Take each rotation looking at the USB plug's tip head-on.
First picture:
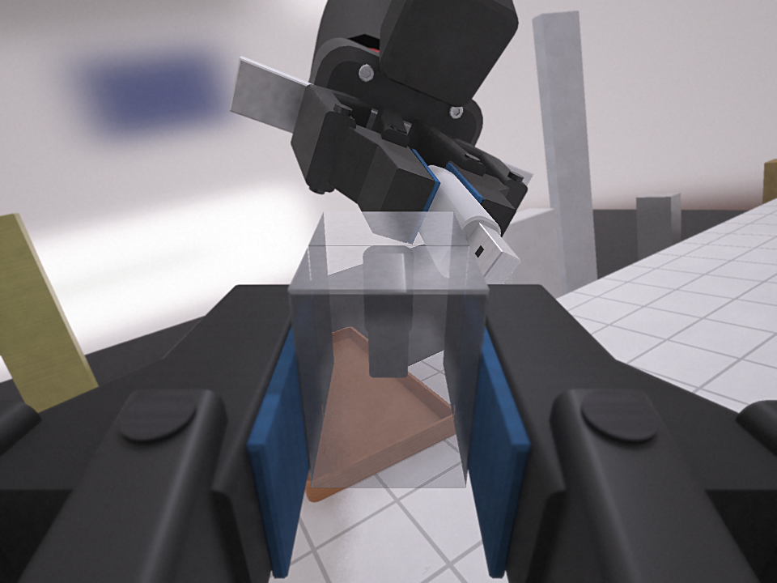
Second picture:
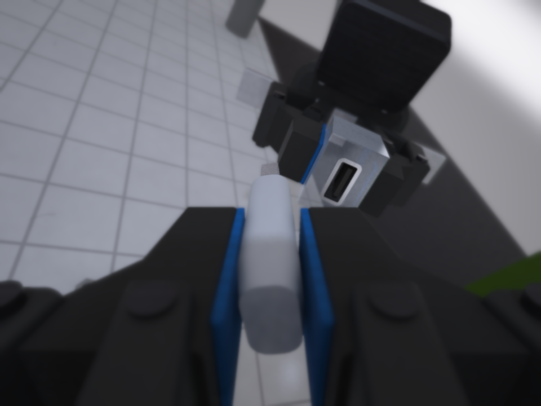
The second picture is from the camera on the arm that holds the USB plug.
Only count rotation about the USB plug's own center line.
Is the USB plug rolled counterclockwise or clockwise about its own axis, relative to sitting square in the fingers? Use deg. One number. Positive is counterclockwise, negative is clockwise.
-8
